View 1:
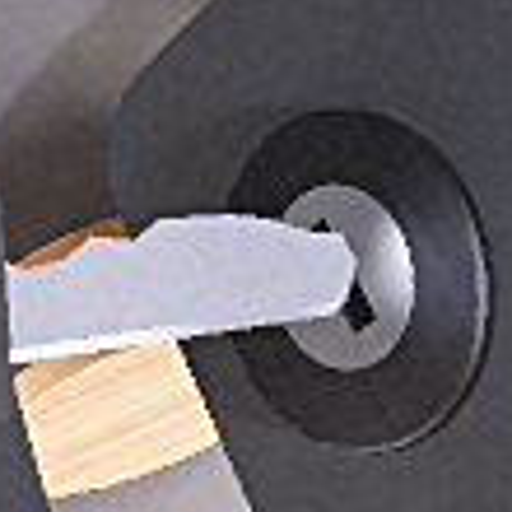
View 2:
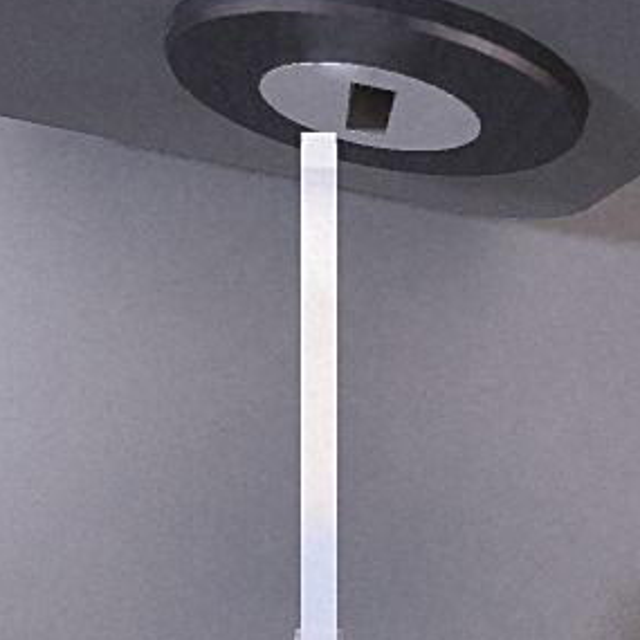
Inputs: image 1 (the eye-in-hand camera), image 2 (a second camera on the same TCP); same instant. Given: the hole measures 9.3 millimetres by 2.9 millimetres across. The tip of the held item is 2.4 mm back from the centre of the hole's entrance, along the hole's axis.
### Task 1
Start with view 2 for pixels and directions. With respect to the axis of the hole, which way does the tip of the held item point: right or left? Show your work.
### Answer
Tip at (318, 139)
30 mm back along its center line: (318, 595)
If it were straight, that would be at (228, 584)
The difference has a component of 90.5 px right
At about 15.07 px/mm, that's 90.5 / 15.07 = 6.0 mm
Its tail end leans asin(6.0 / 30) = 12° that way, so its tip points left
=> Left

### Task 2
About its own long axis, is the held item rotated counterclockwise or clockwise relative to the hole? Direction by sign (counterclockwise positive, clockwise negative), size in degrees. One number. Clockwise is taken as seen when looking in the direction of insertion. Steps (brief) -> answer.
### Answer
Across its tip, its midline runs from (302, 139) to (335, 139)
Matched to the hole, that would run from (302, 139) to (335, 139)
So it's rolled about 0°
=> 0

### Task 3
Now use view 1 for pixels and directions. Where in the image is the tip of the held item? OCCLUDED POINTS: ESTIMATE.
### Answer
(341, 254)

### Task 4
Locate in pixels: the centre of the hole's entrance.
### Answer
(338, 275)

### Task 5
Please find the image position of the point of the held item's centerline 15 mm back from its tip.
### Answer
(192, 274)

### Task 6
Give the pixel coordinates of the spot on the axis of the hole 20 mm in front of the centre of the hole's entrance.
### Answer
(165, 273)

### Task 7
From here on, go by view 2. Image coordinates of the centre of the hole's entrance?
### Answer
(369, 111)

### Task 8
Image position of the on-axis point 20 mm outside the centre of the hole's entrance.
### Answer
(307, 411)

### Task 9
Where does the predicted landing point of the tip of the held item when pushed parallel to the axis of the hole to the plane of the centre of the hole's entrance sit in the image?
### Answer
(326, 103)

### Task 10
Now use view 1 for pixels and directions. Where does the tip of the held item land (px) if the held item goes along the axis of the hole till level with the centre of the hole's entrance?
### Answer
(360, 255)
